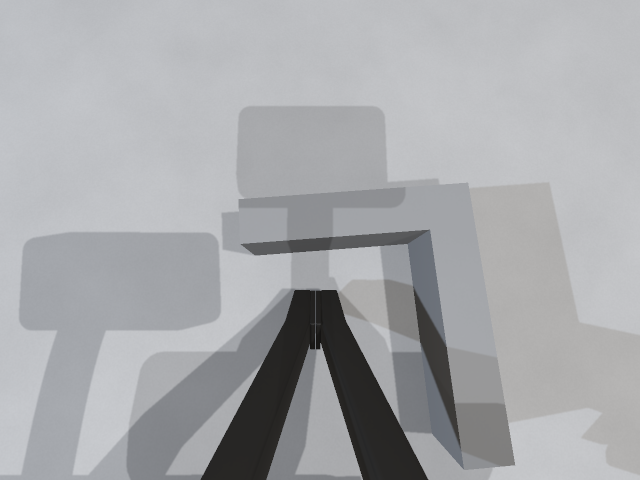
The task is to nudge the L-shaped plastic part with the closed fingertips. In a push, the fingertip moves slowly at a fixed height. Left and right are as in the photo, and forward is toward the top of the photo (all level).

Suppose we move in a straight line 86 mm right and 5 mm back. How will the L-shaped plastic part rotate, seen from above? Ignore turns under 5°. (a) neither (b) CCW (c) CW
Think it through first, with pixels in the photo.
The push goes from (315, 302) to (549, 314).
In the photo, it goes mostly right.
The center of mass is at (398, 275).
The push's line passes below the center of mass.
Pushing right, below the center of mass, turns it counterclockwise.
Answer: b

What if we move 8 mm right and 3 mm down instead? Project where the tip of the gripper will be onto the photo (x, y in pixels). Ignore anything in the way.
(337, 302)
